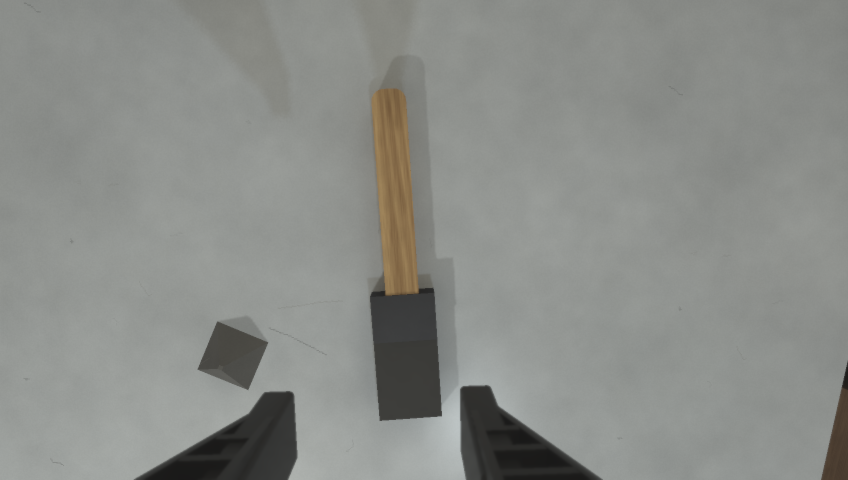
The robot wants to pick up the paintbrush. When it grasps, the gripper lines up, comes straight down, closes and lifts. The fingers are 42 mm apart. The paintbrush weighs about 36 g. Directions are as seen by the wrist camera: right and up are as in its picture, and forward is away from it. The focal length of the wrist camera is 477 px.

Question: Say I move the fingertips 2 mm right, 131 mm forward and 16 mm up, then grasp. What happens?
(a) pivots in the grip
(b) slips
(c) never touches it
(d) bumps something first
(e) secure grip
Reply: c

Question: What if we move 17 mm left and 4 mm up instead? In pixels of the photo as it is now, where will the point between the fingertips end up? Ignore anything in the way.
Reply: (313, 407)
